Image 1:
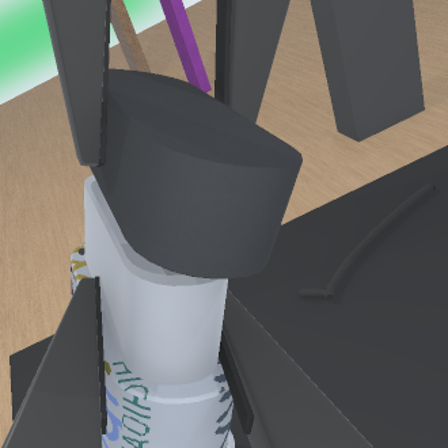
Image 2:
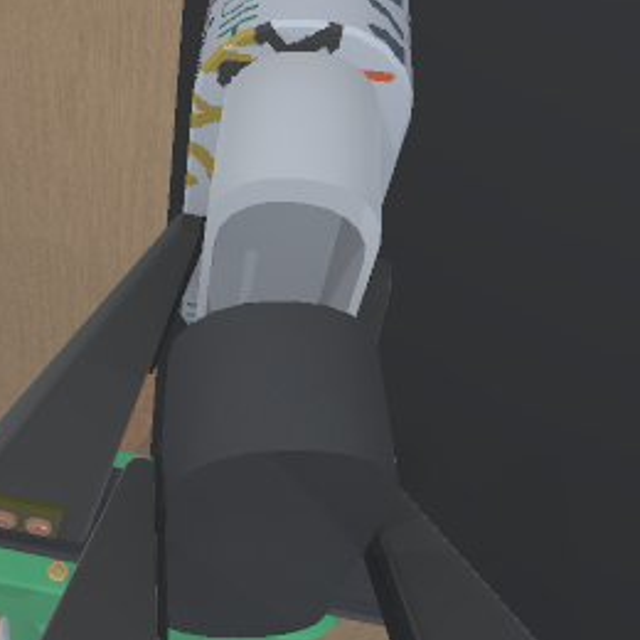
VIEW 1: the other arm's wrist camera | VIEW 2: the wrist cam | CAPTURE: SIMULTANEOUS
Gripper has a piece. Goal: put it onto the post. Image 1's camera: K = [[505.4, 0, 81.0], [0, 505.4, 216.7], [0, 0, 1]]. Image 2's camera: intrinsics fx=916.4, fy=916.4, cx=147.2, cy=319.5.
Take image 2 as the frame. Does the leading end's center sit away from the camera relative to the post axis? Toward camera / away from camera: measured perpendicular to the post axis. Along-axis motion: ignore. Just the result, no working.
yes
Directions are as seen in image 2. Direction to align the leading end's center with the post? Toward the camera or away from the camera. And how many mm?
toward, 8.6 mm
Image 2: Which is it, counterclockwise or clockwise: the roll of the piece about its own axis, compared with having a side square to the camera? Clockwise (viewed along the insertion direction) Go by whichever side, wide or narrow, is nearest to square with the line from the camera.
clockwise
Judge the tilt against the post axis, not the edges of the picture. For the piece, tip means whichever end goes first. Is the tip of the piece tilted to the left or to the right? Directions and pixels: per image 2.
The tip is tilted to the left.
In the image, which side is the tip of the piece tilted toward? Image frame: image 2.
Left
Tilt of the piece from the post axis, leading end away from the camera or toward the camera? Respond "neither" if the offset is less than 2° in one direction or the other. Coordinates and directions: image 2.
toward
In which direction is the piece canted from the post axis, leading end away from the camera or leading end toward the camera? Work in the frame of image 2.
toward
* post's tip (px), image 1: (144, 214)
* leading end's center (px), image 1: (156, 191)
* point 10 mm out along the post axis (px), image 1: (146, 170)
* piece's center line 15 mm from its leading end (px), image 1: (172, 114)
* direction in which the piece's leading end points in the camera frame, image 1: [-0.13, 0.89, 0.44]
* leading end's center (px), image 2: (250, 437)
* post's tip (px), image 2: (268, 343)
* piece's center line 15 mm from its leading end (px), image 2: (257, 551)
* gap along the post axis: 8.9 mm
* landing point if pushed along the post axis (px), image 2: (255, 380)
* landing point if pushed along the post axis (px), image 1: (154, 232)
